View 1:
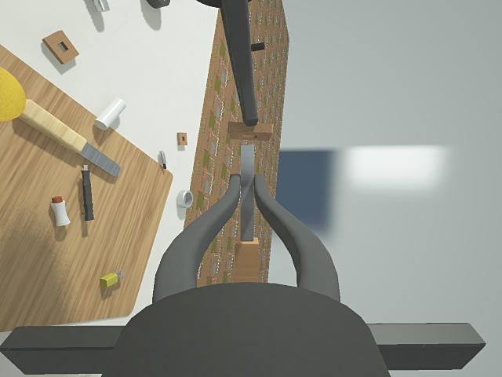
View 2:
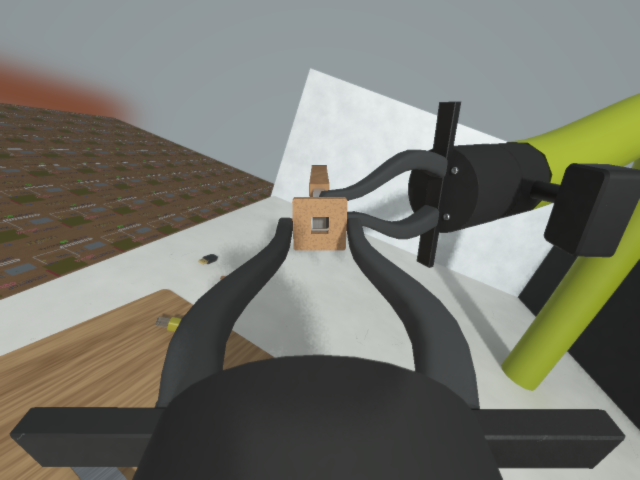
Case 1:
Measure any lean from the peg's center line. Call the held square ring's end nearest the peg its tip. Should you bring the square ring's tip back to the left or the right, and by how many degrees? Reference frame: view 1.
The right, 3°
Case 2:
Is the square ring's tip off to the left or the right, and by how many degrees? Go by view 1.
The left, 3°
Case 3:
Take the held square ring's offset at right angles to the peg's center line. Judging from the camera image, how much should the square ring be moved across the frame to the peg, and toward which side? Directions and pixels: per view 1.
1.7 mm toward the left
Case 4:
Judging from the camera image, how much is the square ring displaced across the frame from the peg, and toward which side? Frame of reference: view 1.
1.7 mm toward the right
